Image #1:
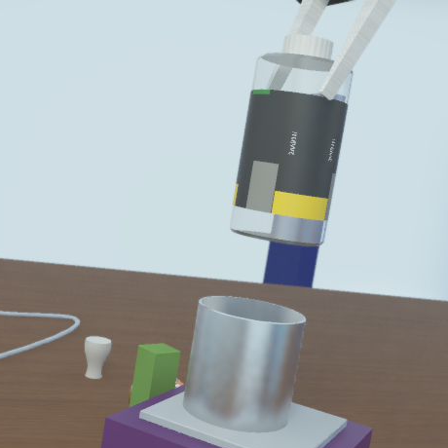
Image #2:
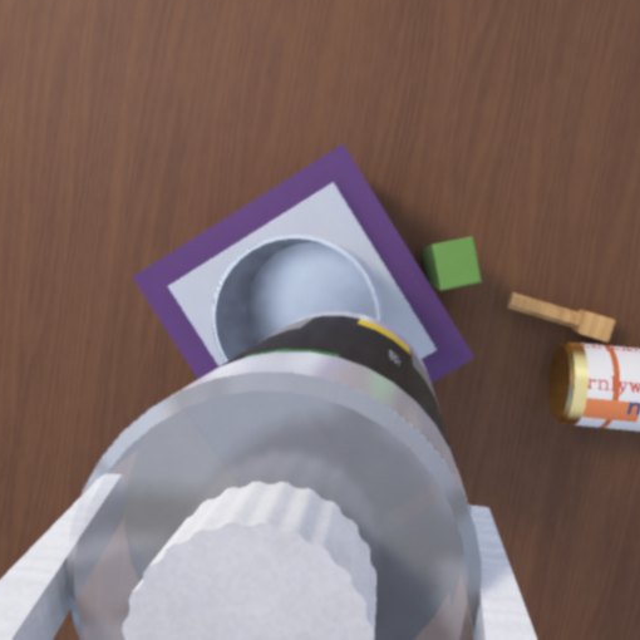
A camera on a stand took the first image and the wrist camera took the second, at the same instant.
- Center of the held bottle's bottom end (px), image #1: (275, 238)
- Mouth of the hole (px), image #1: (252, 308)
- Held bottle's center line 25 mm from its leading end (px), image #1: (283, 193)
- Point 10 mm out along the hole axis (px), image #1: (255, 290)
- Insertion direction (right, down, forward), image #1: [-0.16, 0.98, 0.10]
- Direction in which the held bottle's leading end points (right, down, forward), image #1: [-0.16, 0.98, 0.10]
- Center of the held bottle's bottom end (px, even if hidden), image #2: (338, 405)
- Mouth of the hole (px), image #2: (295, 319)
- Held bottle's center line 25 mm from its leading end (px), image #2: (329, 429)
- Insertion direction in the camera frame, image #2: [0.01, -0.07, 1.00]
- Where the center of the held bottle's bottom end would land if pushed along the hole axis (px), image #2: (348, 380)
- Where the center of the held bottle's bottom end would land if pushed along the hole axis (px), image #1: (264, 301)
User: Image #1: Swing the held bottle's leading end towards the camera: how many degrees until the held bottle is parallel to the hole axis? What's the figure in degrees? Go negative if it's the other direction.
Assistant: 0
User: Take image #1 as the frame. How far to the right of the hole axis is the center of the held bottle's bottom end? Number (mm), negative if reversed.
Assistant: 6.0
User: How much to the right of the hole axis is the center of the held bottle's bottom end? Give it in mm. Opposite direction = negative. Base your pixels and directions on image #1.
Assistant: 6.0
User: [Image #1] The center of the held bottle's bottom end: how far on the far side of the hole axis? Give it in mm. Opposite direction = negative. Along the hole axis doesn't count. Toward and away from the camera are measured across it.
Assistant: 26.6
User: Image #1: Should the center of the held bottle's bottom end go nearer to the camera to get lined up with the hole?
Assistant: Yes
